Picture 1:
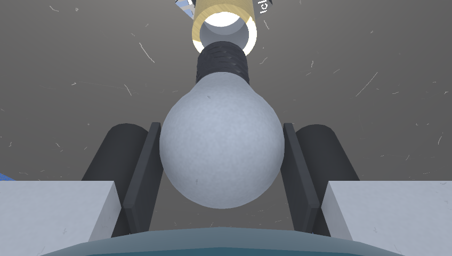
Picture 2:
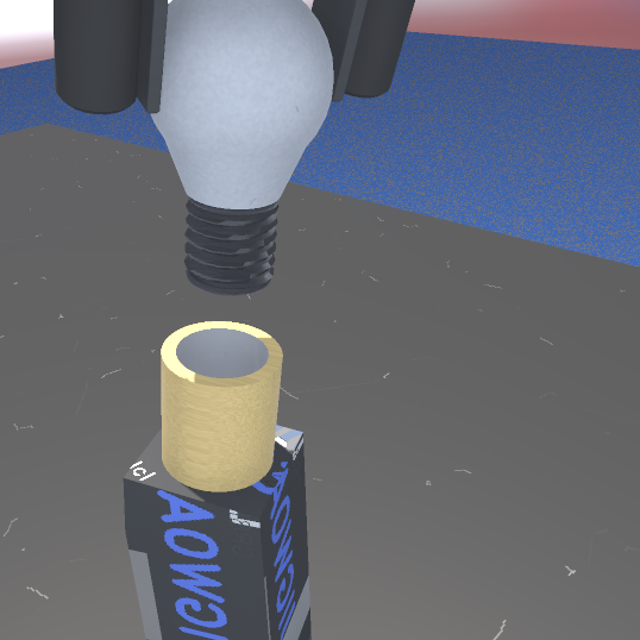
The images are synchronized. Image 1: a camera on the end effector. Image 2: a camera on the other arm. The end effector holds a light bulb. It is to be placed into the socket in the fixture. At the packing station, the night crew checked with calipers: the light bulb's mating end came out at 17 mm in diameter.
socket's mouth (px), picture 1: (224, 36)
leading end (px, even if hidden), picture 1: (222, 62)
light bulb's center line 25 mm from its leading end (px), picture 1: (222, 114)
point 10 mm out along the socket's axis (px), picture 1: (224, 50)
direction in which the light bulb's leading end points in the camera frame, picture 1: [-0.01, -0.74, 0.67]
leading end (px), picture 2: (229, 276)
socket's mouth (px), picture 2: (222, 352)
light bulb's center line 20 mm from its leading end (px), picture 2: (233, 174)
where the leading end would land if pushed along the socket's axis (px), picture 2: (225, 351)
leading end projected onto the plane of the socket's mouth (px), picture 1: (222, 35)
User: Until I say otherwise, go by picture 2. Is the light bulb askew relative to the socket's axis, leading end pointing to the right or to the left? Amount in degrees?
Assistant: 0 degrees
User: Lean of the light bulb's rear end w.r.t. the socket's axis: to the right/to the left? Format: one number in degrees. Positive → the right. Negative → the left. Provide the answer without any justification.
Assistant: 0
